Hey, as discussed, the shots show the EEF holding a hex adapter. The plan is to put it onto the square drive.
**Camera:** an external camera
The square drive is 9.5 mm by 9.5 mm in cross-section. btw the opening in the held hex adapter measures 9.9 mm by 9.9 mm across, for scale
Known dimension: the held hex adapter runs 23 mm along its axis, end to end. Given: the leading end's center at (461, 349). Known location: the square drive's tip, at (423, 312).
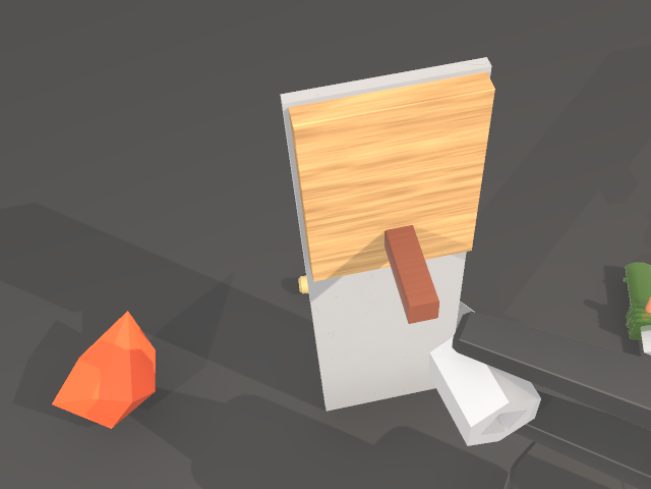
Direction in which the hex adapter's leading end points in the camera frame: [-0.36, -0.72, 0.60]
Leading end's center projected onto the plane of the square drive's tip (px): (438, 284)
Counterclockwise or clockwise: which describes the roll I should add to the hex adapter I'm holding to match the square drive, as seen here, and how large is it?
Counterclockwise, 30°.
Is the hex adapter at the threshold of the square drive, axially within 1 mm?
No
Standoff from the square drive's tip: 22.0 mm
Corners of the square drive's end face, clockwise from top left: (408, 307), (439, 301), (438, 318), (408, 324)
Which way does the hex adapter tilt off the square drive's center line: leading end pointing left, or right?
Left
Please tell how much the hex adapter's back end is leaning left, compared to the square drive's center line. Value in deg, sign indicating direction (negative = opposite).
-10
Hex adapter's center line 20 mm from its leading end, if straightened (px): (484, 416)
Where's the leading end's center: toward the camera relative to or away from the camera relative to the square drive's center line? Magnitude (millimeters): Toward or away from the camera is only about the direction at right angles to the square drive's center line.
Toward, 12.6 mm
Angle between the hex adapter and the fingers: 43°
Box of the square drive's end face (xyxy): [408, 301, 439, 324]
